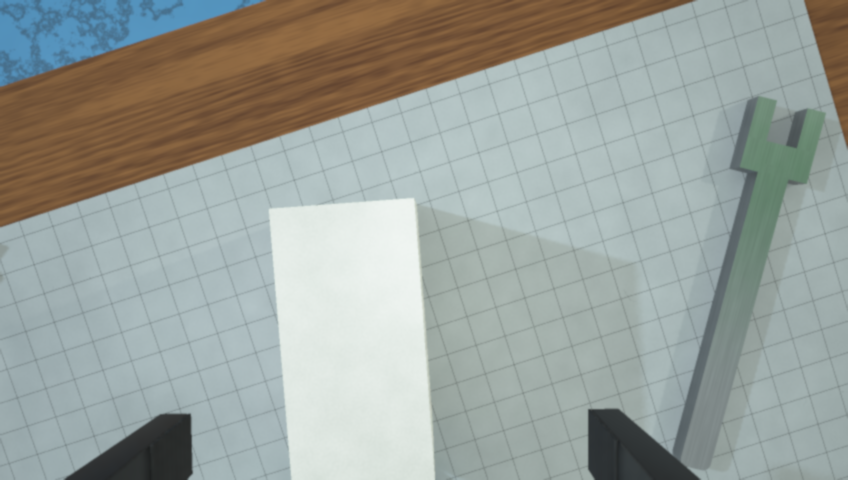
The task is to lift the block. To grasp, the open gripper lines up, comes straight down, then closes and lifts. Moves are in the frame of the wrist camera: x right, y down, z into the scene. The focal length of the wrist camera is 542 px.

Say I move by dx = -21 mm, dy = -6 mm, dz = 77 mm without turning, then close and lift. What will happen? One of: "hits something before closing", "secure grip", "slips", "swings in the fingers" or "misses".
misses

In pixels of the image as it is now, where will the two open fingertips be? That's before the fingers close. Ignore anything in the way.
(220, 359) and (480, 356)

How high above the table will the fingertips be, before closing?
88 mm
